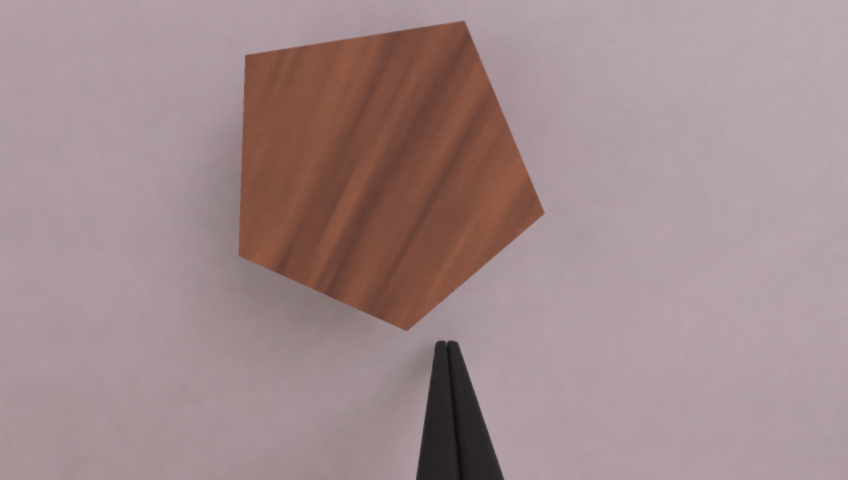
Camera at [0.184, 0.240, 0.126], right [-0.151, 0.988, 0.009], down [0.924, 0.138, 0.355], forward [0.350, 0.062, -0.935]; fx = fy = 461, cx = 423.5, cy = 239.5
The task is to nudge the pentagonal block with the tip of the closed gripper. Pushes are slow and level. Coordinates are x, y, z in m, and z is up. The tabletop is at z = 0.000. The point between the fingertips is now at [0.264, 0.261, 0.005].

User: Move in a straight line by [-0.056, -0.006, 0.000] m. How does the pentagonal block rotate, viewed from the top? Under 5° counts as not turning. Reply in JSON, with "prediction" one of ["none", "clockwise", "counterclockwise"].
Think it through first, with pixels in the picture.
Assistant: The push goes from [446, 347] to [461, 165].
In the picture, it goes mostly up.
The center of mass is at [386, 168]. Projected to the push's height, it's at [389, 158].
The push's line passes right of the center of mass.
Pushing up, right of the center of mass, turns it counterclockwise.
Answer: {"prediction": "counterclockwise"}
